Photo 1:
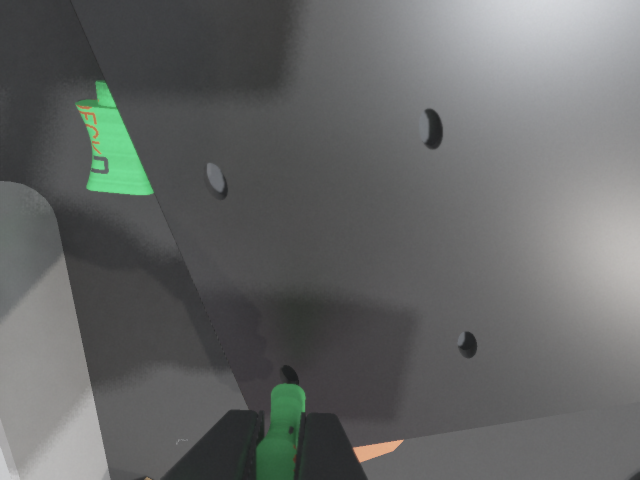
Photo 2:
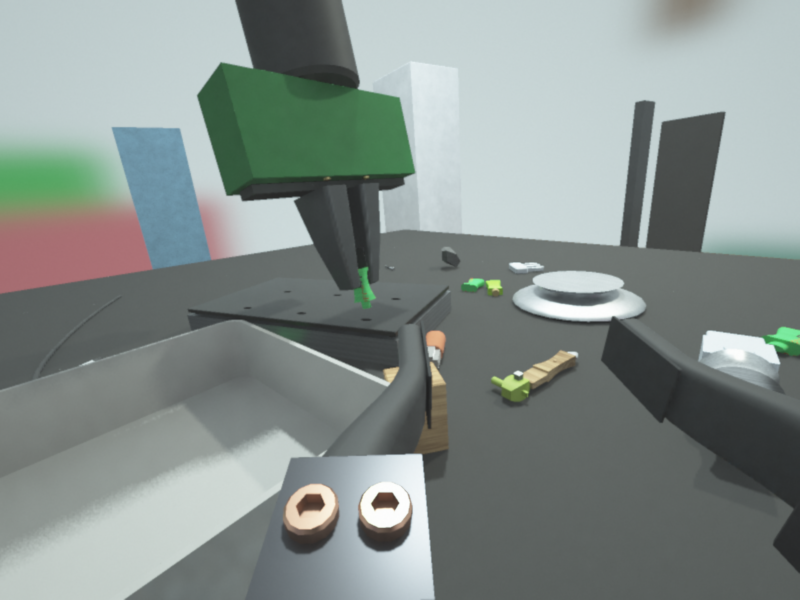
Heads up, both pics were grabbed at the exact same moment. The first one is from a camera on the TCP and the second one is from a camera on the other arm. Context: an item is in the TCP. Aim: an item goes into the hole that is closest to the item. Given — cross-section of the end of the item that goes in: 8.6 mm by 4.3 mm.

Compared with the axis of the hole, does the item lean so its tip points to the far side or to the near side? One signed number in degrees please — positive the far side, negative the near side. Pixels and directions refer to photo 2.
-10

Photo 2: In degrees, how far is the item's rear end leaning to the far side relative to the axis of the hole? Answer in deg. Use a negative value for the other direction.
+10

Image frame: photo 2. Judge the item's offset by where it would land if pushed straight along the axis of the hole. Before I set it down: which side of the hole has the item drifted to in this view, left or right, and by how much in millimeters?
Right, 1.7 millimeters

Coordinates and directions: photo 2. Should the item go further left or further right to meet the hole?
left
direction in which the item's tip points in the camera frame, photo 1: [0.03, -0.21, 0.98]
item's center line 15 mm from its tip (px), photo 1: (283, 438)
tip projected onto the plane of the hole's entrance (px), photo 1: (293, 381)
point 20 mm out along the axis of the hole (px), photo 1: (281, 433)
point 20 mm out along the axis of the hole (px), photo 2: (363, 293)
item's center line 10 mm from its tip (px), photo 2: (363, 294)
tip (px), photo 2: (367, 307)
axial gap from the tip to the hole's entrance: 9.1 mm
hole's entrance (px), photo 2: (366, 319)
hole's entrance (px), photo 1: (289, 377)
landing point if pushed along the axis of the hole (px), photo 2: (368, 319)

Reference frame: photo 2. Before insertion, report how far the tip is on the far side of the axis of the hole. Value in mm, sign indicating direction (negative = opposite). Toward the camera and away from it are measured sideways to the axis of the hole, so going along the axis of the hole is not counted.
-0.3
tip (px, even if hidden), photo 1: (289, 405)

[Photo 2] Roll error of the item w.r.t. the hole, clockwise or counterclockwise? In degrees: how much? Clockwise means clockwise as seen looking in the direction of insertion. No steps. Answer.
16 deg clockwise

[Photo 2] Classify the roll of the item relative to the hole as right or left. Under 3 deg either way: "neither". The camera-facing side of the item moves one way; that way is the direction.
left

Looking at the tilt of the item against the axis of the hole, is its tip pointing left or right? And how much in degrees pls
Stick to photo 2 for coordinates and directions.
9 deg right

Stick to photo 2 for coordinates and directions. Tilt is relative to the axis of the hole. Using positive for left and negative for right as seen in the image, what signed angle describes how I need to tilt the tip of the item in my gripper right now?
9°
